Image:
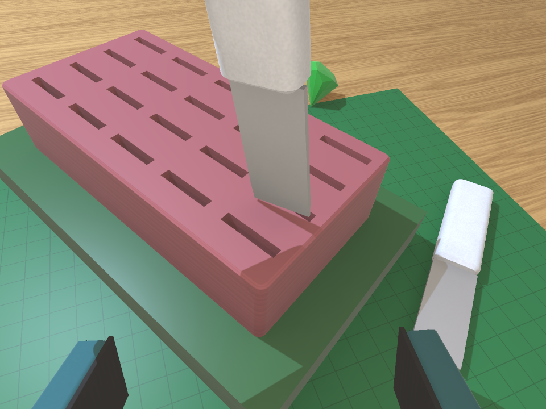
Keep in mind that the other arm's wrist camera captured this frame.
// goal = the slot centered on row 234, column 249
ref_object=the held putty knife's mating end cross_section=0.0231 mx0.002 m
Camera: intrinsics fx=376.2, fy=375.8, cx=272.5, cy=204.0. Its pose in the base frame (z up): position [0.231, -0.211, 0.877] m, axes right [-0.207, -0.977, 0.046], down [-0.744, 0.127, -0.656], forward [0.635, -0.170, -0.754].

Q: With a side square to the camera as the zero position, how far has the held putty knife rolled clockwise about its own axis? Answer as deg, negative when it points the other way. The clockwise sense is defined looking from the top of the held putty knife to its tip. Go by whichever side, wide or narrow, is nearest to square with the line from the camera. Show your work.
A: Across its tip, its midline runs from (255, 196) to (309, 216)
Square to the camera, that would run from (251, 209) to (312, 202)
So it's rolled about 33° clockwise
=> +33
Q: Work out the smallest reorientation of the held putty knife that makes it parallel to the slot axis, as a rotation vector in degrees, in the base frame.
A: [8, 0, 0]
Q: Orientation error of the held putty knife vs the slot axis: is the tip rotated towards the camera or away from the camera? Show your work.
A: If it were straight, the held putty knife would be seen about 41° from end-on
It's seen about 39° from end-on
Its top leans 41 - 39 = 2° towards the camera, so its tip points away from the camera
=> away
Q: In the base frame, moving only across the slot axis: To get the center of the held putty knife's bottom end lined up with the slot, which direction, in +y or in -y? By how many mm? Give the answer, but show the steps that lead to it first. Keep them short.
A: Move right ≈ -11.1 mm, along [-0.23, -0.97, 0.00]
Move away from the camera ≈ -11.8 mm, along [0.97, -0.23, 0.00]
y: -11.1 × -0.97 + -11.8 × -0.23 = 13.5 mm
=> +y, 13.5 mm
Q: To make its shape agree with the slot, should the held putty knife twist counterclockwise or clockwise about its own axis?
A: clockwise
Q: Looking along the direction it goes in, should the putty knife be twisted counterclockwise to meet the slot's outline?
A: No.
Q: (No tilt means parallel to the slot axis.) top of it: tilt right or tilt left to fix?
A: right
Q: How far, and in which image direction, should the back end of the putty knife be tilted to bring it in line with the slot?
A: 8° to the right
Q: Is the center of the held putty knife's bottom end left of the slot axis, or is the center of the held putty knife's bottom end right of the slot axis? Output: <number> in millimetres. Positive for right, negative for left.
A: +11.1
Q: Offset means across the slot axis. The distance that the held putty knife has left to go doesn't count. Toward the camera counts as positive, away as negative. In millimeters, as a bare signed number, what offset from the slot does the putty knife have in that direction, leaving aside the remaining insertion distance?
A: -11.8
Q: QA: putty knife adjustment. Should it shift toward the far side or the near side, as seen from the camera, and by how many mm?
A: Near side, 11.8 mm
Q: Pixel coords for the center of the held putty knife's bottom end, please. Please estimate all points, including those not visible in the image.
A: (281, 206)
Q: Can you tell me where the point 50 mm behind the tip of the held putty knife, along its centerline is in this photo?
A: (267, 91)
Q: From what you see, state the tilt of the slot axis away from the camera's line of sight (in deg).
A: 36°
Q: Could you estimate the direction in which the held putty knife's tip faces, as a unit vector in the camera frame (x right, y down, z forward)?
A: [0.10, 0.63, 0.77]
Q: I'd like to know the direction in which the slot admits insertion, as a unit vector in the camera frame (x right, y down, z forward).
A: [-0.05, 0.66, 0.75]
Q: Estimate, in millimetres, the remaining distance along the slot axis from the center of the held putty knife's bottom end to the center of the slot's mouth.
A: 2.6 mm
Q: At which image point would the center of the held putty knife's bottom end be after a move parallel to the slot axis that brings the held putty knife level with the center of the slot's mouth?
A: (281, 210)
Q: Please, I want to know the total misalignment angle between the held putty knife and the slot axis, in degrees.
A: 8°
